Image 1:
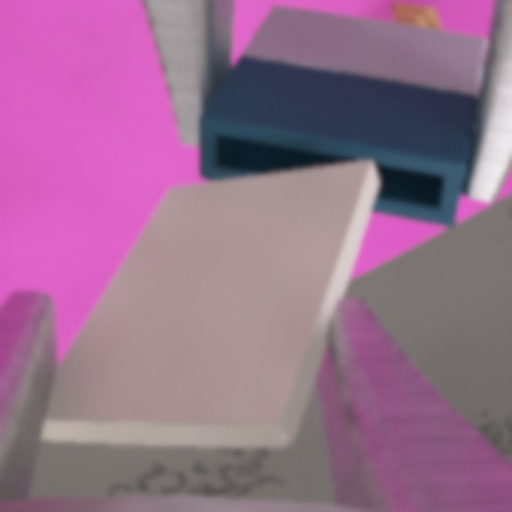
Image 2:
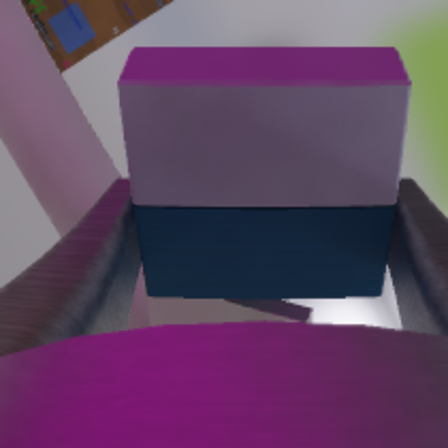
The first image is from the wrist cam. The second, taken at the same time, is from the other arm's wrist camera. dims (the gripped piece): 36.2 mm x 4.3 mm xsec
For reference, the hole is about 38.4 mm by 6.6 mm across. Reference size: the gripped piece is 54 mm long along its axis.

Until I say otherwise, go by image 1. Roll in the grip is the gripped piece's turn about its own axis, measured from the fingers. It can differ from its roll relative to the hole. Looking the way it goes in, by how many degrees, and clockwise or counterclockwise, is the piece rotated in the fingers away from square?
It's rotated 23.4° counterclockwise away from square.
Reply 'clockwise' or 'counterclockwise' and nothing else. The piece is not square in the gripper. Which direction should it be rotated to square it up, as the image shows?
clockwise
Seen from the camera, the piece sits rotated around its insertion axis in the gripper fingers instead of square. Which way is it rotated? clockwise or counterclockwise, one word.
counterclockwise
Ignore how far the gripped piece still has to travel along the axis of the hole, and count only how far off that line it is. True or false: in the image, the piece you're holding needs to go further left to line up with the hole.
False
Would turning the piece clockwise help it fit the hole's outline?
Yes.
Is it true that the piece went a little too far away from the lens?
Yes
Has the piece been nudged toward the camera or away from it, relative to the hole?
Away from it
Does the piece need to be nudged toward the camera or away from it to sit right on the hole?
Toward it
